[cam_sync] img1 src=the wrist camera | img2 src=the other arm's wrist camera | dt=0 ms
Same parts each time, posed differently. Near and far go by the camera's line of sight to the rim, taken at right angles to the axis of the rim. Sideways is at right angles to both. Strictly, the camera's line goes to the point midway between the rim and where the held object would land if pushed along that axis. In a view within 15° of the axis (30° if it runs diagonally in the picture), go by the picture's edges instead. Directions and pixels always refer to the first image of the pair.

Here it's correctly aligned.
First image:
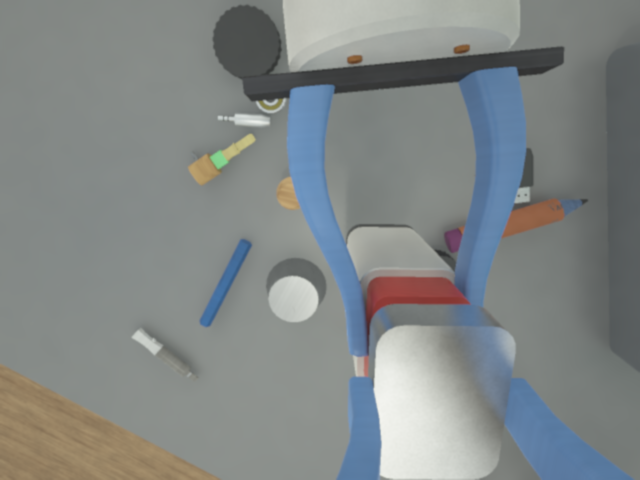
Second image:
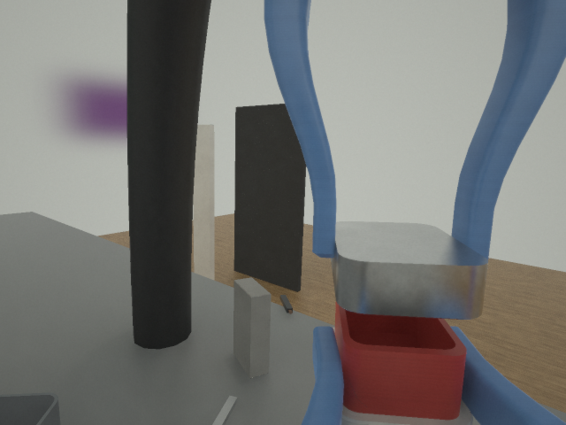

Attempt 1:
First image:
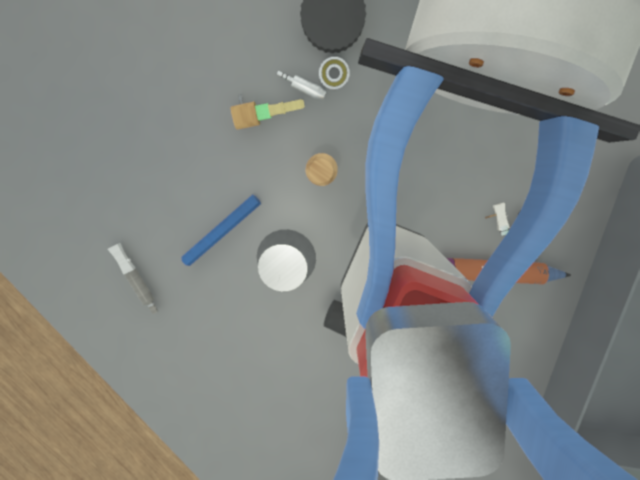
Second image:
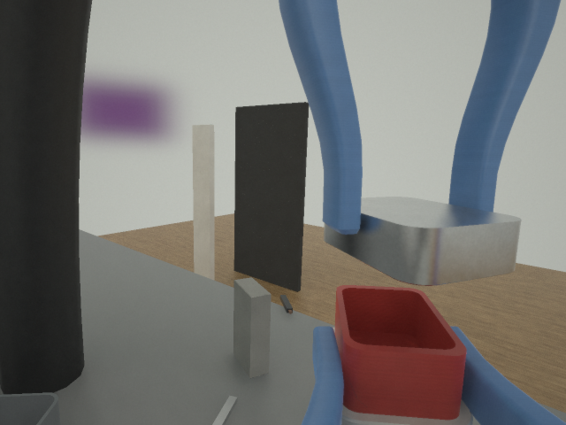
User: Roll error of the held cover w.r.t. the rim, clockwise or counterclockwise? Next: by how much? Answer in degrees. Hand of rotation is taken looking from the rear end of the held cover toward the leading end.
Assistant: Counterclockwise, 26°
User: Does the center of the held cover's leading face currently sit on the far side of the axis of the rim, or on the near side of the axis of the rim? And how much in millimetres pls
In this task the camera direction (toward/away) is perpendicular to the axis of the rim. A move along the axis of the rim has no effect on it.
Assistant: Near side, 2.8 mm
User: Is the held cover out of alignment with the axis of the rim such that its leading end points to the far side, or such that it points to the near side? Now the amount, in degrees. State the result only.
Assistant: 0°
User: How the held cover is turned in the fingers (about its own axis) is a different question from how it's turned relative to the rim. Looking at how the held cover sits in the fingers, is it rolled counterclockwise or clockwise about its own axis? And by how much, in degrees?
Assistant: Counterclockwise, 5°
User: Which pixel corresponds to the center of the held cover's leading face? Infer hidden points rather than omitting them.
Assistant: (427, 377)
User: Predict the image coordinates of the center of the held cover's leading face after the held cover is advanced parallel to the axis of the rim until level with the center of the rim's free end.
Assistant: (412, 343)
